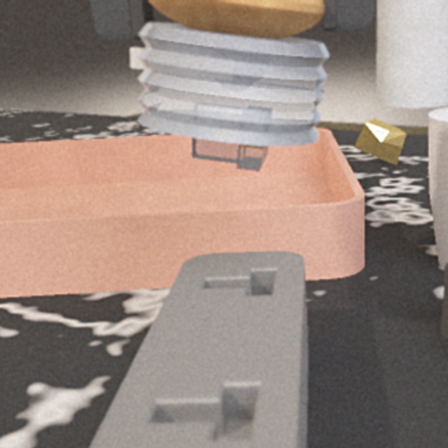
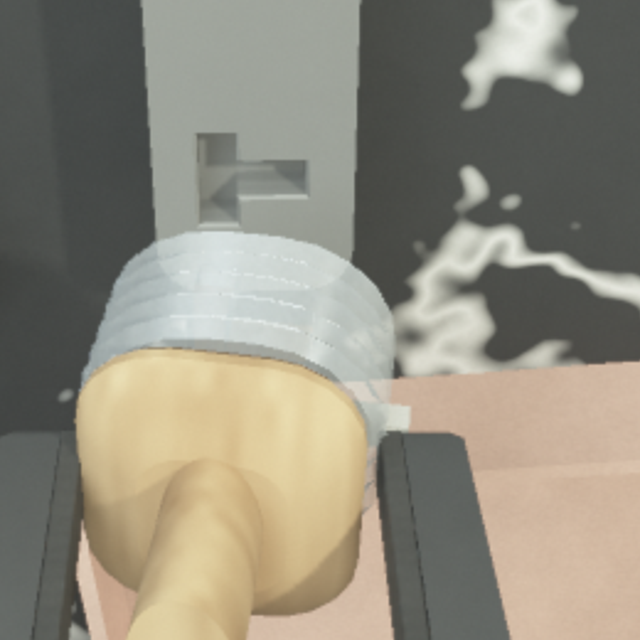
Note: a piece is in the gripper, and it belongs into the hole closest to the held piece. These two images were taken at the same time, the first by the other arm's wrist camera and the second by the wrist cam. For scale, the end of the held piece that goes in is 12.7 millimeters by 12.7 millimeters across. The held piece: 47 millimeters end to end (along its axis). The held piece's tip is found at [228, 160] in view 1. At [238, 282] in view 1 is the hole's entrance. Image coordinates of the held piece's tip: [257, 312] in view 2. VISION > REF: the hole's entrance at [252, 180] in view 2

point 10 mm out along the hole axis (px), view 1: [234, 230]
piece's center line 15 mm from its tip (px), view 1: [235, 71]
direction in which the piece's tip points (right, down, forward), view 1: [-0.11, 0.90, 0.42]
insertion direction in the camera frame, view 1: [0.04, 0.90, 0.43]
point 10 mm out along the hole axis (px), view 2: [253, 228]
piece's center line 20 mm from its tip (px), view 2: [229, 443]
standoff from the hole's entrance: 22.2 mm
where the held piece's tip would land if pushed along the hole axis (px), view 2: [255, 197]
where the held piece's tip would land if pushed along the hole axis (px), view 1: [238, 277]
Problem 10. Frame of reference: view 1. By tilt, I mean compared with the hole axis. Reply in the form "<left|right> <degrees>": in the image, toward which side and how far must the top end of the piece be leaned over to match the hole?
left 9
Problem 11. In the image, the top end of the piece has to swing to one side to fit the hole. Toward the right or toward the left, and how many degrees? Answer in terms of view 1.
Toward the left, 9°
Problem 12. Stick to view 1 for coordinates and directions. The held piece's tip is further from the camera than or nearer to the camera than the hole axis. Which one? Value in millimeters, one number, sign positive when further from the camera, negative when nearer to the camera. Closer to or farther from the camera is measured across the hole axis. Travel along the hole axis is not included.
2.5
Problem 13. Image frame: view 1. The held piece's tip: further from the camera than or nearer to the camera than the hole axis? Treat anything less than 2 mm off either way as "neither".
further
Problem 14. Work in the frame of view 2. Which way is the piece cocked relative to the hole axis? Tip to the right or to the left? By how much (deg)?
9° right
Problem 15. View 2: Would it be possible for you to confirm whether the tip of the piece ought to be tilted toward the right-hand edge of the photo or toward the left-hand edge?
It ought to be tilted toward the left-hand edge.
